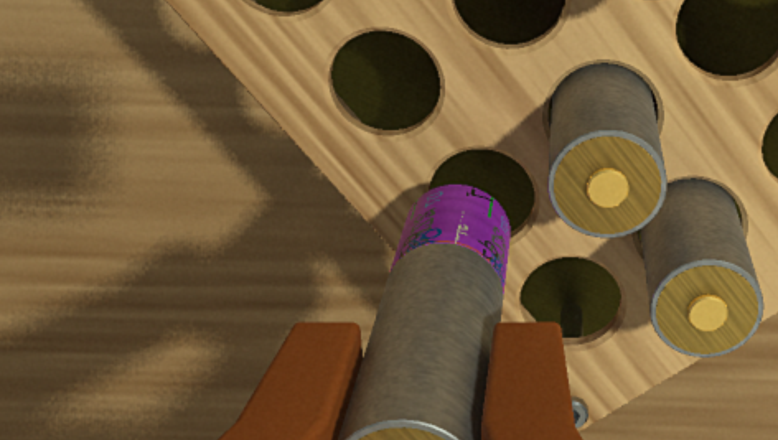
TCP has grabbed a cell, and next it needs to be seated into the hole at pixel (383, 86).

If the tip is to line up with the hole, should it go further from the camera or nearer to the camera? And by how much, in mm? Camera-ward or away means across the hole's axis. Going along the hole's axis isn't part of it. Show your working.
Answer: Tip at [457, 231], hole at [383, 86]
Gap along the axis ≈ 10.8 mm
Pushed straight in, it lands at [463, 203]
Its miss has a component of 87.9 px further from the camera
Scale that way ≈ 5.11 px/mm
Offset = 87.9 / 5.11 = 17.2 mm
Answer: Nearer, 17.2 mm
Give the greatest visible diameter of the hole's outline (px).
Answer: 114 px
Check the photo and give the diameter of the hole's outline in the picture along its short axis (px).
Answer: 103 px
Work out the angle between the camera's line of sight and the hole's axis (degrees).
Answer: 22°
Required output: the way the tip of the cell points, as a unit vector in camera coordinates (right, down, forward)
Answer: [0.00, -0.40, 0.92]
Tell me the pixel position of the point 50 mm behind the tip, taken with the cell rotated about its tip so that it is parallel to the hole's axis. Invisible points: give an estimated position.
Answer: [420, 407]
